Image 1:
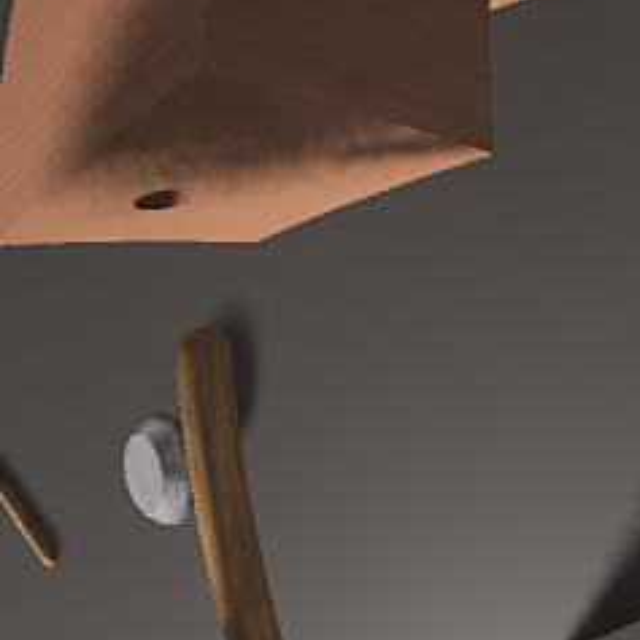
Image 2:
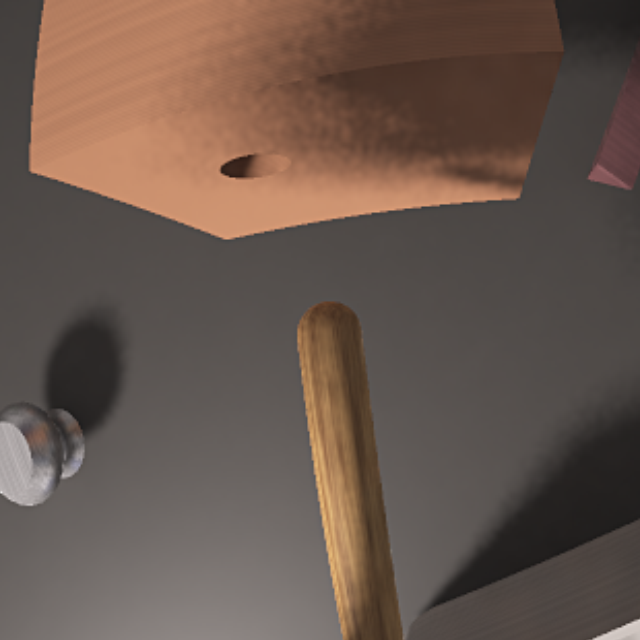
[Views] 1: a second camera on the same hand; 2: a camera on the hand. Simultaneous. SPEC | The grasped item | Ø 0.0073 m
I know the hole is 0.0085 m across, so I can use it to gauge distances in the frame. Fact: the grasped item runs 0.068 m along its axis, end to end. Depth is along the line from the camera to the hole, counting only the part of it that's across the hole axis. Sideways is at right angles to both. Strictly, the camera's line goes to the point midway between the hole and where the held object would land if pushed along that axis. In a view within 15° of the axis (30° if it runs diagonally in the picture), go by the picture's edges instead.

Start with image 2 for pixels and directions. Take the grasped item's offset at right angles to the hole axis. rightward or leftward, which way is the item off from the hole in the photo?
rightward

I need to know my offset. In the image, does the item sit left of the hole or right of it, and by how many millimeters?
Right of it, 6.8 mm

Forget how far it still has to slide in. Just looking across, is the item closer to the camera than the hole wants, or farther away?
closer

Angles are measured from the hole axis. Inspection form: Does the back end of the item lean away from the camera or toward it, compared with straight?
The back end leans 5° toward the camera.

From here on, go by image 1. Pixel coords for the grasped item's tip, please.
(201, 327)

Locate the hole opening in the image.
(163, 200)

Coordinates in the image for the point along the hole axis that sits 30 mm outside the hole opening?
(184, 434)

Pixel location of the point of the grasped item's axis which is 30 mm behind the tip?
(238, 578)

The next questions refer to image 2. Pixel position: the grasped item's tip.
(325, 302)

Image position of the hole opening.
(255, 166)

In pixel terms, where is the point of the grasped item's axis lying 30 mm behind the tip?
(360, 560)

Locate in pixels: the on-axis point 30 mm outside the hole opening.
(279, 412)

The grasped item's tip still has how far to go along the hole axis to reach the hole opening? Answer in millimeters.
18.0 mm

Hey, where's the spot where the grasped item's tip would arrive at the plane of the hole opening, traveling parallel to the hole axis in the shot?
(312, 154)

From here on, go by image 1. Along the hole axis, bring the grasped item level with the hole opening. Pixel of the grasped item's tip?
(193, 182)
